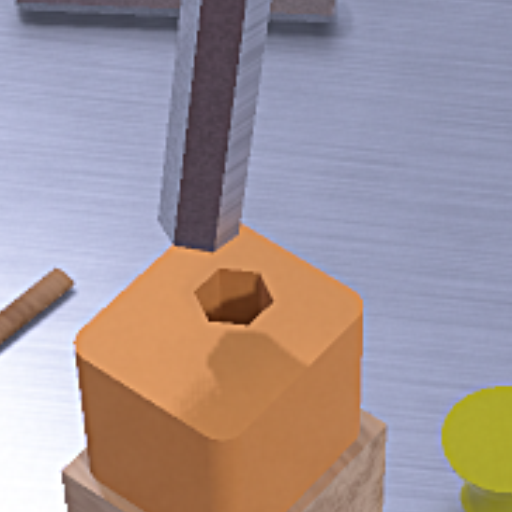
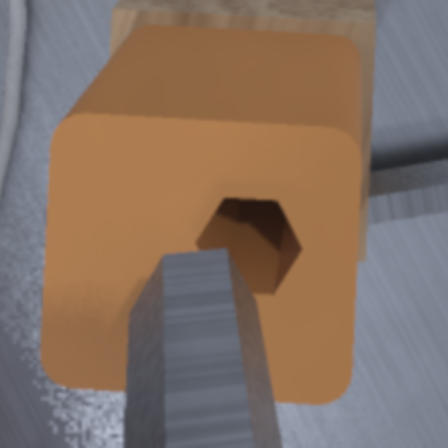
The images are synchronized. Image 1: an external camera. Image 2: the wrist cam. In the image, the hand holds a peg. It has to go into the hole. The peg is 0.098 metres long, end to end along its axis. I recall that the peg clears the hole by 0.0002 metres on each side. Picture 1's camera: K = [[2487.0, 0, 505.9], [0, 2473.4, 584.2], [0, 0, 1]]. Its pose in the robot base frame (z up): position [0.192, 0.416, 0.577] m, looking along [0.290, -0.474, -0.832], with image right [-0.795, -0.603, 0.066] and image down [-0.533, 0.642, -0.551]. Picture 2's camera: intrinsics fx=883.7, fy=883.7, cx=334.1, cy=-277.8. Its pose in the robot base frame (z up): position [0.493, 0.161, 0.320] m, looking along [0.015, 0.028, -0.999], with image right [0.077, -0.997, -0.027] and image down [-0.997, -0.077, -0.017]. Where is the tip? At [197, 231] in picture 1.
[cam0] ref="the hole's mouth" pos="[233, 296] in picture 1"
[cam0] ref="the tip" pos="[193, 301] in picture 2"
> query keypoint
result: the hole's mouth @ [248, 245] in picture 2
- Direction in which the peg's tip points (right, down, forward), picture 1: [-0.18, 0.69, 0.70]
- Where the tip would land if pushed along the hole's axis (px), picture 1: [201, 300]
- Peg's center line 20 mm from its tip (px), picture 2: [201, 417]
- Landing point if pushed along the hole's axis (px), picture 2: [218, 214]

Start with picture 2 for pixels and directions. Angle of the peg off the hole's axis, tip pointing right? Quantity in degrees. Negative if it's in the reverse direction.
-13

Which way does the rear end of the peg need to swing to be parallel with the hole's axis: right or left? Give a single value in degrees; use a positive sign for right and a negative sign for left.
-13

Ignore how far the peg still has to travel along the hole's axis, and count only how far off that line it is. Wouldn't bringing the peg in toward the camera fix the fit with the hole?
No

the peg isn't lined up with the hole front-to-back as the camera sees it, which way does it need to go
back, away from the camera

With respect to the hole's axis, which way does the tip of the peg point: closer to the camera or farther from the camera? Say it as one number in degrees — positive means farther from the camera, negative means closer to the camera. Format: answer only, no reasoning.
3

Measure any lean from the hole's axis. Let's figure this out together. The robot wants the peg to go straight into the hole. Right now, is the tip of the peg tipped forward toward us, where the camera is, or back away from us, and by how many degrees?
Back away from us, 3 degrees.
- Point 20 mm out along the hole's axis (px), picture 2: [229, 334]

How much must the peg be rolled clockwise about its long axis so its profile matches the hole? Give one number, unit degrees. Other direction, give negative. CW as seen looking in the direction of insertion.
1
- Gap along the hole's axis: 20.8 mm
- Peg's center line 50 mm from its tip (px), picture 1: [224, 16]
